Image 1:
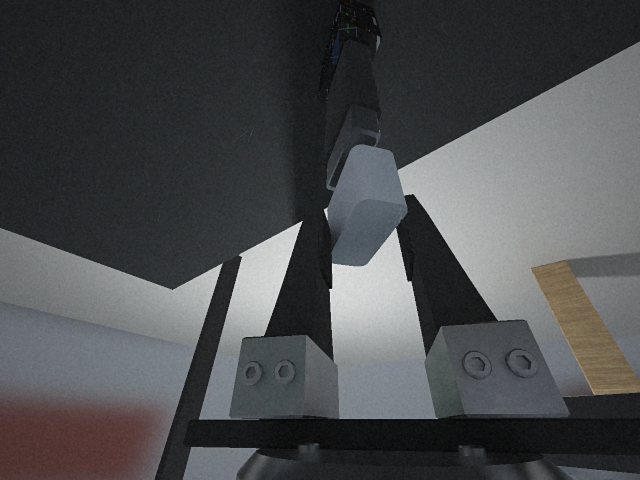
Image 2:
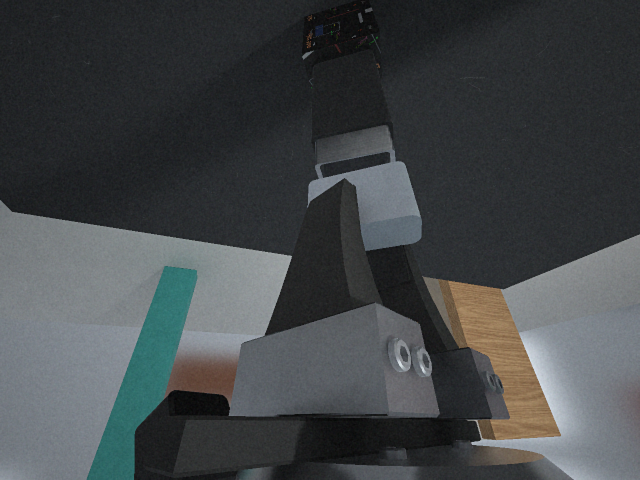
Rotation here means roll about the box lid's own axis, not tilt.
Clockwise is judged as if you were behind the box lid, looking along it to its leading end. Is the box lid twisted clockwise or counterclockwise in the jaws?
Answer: Clockwise

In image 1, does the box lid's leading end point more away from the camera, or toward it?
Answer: Away

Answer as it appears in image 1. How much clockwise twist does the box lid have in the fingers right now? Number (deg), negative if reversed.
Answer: +27

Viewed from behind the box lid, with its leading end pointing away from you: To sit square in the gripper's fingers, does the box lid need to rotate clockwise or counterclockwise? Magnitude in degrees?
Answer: Counterclockwise, 27°
